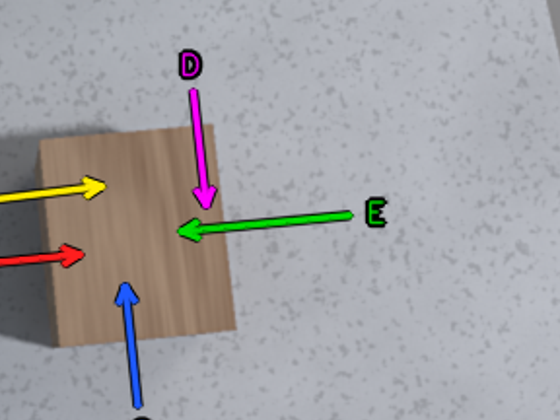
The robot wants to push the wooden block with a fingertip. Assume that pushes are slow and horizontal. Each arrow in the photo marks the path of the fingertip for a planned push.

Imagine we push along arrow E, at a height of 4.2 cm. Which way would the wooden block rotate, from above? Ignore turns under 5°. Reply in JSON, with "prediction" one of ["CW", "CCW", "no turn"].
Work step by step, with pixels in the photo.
The push goes from [349, 215] to [181, 231].
In the photo, it goes mostly left.
The center of mass is at [127, 243]. Projected to the push's height, it's at [134, 236].
The push's line passes through the center of mass.
Pushing left, through the center of mass, slides it with almost no turn.
Answer: {"prediction": "no turn"}
